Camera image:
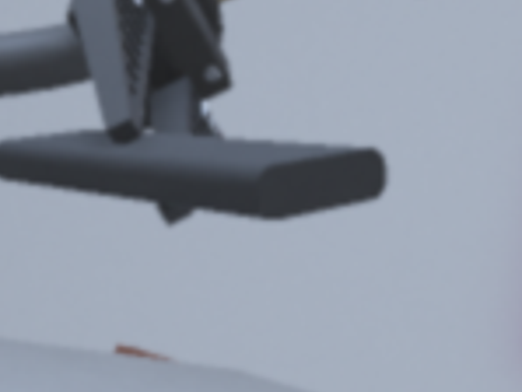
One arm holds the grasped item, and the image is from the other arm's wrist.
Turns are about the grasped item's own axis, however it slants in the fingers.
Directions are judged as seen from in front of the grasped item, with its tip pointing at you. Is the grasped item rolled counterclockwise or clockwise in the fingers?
clockwise

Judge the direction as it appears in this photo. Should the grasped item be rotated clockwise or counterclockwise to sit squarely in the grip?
counterclockwise

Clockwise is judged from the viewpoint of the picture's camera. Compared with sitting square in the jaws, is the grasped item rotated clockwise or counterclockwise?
clockwise

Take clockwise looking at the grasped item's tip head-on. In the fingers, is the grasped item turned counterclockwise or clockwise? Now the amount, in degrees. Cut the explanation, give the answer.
clockwise, 29°
